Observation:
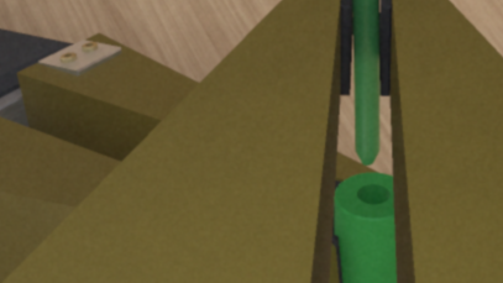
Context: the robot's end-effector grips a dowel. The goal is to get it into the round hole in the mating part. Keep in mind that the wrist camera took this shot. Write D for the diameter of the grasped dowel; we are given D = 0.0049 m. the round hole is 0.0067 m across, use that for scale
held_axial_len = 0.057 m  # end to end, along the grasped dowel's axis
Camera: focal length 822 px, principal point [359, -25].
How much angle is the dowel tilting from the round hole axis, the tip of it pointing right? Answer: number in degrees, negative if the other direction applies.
+1

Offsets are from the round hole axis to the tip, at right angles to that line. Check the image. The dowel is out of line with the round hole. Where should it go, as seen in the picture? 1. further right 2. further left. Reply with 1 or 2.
1

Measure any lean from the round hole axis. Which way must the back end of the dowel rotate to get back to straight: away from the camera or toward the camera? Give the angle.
Away from the camera, 3°

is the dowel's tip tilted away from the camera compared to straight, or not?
yes
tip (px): [367, 161]
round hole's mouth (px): [373, 194]
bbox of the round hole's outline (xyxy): [357, 184, 389, 204]
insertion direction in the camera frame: [-0.01, 0.93, 0.36]
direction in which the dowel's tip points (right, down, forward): [0.01, 0.91, 0.41]
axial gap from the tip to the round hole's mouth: 7.7 mm
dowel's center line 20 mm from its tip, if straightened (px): [368, 71]
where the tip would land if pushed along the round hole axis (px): [367, 193]
